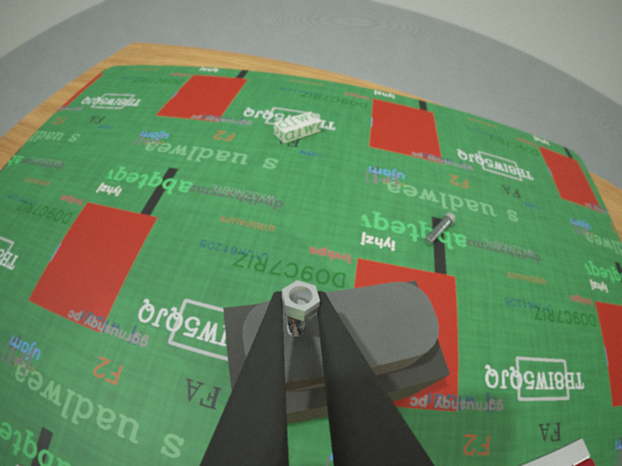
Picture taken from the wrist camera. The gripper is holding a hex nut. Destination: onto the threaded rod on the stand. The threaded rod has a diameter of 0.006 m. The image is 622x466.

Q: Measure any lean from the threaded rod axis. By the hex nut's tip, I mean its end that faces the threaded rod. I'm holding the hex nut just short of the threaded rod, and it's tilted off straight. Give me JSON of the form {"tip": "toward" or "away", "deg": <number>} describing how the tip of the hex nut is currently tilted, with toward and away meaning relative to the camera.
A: {"tip": "toward", "deg": 12}

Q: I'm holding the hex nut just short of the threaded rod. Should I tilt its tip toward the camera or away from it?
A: Away from the camera.

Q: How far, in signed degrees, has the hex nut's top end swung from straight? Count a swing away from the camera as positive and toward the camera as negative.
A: +12°
